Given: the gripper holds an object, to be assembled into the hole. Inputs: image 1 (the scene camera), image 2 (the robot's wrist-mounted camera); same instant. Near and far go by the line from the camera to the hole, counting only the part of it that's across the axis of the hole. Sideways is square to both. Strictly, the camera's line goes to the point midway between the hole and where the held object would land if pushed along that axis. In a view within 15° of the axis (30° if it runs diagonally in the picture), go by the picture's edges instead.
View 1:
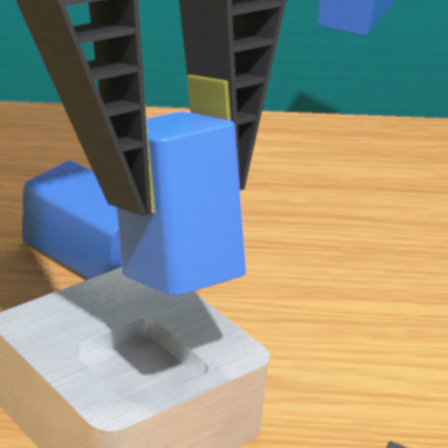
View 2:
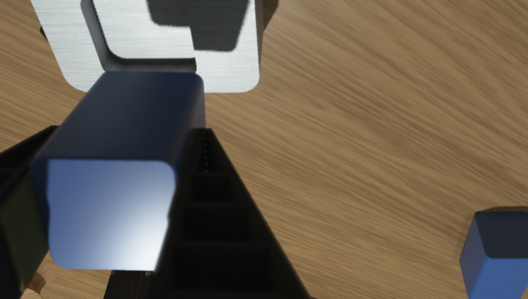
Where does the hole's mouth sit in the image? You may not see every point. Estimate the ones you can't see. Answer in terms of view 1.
[140, 358]
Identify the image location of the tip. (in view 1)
[183, 275]
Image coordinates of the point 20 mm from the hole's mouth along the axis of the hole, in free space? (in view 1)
[144, 303]
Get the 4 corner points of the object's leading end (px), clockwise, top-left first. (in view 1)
[121, 275], [193, 254], [248, 274], [173, 297]
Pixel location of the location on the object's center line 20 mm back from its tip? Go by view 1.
[178, 207]
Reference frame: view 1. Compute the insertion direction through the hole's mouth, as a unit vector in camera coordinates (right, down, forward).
[-0.01, 0.90, 0.43]
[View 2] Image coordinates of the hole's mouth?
[141, 38]
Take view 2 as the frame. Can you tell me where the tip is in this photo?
[155, 118]
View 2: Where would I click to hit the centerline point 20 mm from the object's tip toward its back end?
[138, 155]
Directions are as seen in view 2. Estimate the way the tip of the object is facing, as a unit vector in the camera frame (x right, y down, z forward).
[0.01, -0.49, 0.87]
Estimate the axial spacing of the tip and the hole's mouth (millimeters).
30 mm
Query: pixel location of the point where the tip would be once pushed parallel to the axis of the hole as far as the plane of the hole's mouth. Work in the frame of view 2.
[175, 52]
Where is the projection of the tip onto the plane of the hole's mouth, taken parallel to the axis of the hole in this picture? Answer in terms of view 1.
[176, 357]
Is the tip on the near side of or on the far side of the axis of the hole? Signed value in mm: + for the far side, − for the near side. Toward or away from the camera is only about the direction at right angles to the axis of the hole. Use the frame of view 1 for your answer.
+2
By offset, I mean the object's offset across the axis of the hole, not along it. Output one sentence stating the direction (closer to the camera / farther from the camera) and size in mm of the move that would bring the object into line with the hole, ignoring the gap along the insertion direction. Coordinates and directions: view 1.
Move it 2 mm closer to the camera.
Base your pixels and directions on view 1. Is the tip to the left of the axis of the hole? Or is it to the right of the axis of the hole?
right
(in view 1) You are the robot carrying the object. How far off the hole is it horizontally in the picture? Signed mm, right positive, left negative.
+10 mm
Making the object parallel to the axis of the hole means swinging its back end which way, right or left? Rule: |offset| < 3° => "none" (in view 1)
right
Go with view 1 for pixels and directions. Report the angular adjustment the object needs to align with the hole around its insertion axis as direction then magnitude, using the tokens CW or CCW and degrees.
CCW 3.0
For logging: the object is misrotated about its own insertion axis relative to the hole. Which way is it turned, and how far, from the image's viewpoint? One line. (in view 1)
clockwise 3.0 degrees
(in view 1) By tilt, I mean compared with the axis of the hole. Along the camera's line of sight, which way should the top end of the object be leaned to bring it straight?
Toward the camera
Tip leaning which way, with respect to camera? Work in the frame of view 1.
Toward the camera.
